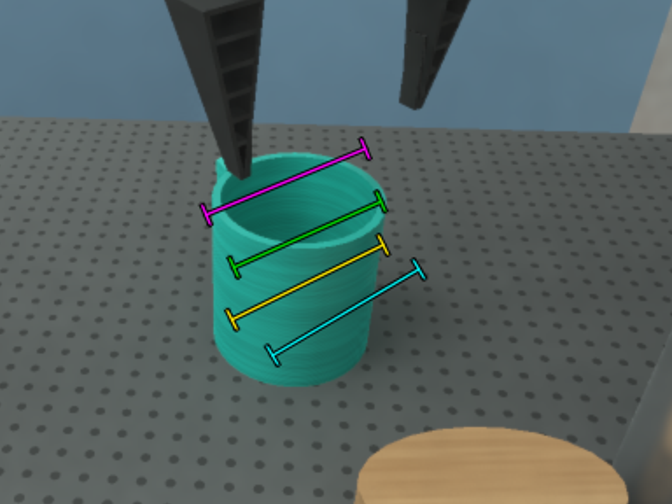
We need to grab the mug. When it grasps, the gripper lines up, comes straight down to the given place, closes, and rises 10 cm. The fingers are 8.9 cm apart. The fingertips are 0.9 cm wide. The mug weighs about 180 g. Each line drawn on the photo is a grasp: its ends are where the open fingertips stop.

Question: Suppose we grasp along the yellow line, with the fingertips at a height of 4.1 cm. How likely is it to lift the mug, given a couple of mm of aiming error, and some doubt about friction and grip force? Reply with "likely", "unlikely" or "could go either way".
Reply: likely
